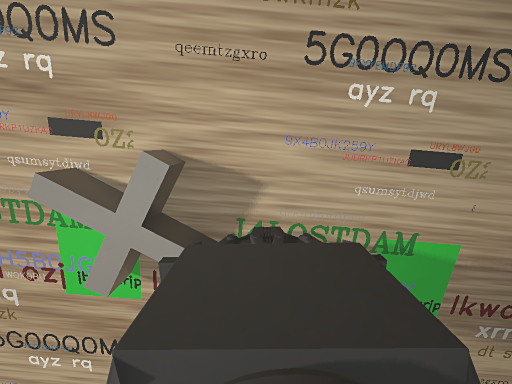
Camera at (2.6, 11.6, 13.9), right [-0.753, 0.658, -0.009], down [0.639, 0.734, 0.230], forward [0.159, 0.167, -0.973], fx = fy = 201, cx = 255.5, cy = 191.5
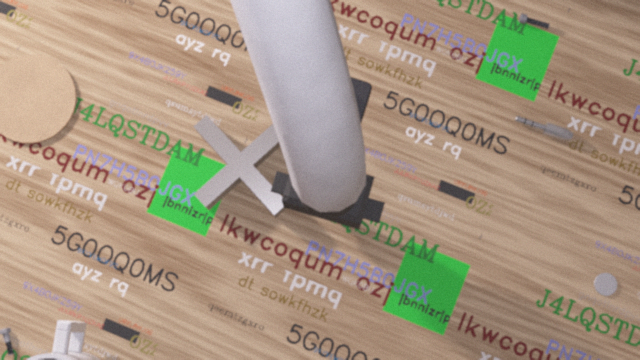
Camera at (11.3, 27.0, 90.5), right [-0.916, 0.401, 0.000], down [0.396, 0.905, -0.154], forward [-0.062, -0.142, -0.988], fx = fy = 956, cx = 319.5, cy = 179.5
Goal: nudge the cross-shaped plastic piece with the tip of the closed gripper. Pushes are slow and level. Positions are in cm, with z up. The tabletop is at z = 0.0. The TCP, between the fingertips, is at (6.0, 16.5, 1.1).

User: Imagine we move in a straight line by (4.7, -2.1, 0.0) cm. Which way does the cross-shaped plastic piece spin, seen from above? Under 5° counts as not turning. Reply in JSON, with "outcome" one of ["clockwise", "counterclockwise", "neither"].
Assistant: {"outcome": "clockwise"}
